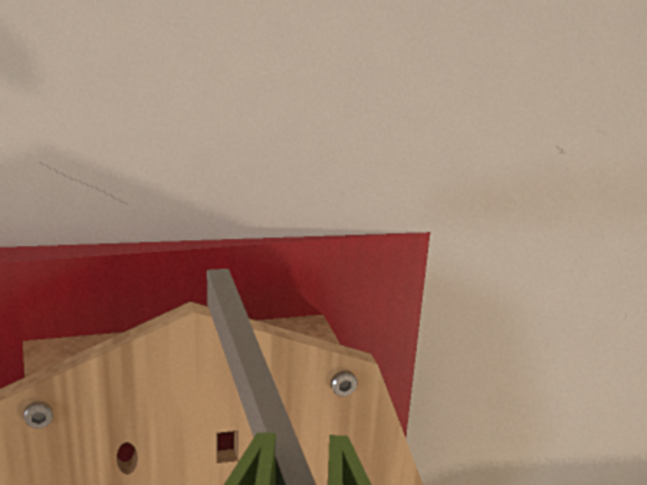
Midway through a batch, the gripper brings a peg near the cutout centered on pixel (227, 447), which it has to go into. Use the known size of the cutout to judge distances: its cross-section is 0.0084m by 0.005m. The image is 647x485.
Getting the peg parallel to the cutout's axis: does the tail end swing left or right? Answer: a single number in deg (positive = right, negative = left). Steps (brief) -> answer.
Leading end at [217, 286]
50 mm back along its center line: [270, 428]
If it were straight, that would be at [277, 432]
The difference has a component of 5.1 px left
At about 6.57 px/mm, that's 5.1 / 6.57 = 0.8 mm
Its tail end leans asin(0.8 / 50) = 1° that way, so its leading end points right
So: 1

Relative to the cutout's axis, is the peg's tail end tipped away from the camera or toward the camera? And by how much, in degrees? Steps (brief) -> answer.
Leading end at [217, 286]
50 mm back along its center line: [270, 428]
If it were straight, that would be at [277, 432]
The difference has a component of 6.7 px toward the camera
At about 5.25 px/mm, that's 6.7 / 5.25 = 1.3 mm
Its tail end leans asin(1.3 / 50) = 1° that way, so its leading end points away from the camera
So: Toward, 1°

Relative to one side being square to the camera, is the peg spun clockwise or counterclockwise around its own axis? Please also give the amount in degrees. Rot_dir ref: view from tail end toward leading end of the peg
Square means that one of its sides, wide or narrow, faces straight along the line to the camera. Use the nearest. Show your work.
Across its leading end, its midline runs from [209, 286] to [225, 285]
Square to the camera, that would run from [209, 289] to [225, 283]
So it's rolled about 18° clockwise
So: Clockwise, 18°

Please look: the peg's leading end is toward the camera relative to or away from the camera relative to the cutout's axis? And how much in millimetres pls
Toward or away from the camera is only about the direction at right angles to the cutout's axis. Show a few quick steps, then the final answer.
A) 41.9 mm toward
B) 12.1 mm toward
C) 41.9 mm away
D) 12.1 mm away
Leading end at [217, 286], cutout at [227, 447]
Gap along the axis ≈ 6.4 mm
Pushed straight in, it lands at [211, 271]
Its miss has a component of 169.7 px toward the camera
Scale that way ≈ 4.05 px/mm
Offset = 169.7 / 4.05 = 41.9 mm
So: A
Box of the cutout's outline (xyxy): [216, 430, 238, 463]
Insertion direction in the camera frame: [-0.23, -0.54, 0.81]
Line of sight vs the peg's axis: 27°
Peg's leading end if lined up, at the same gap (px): [233, 464]
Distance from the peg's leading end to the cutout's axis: 42.9 mm
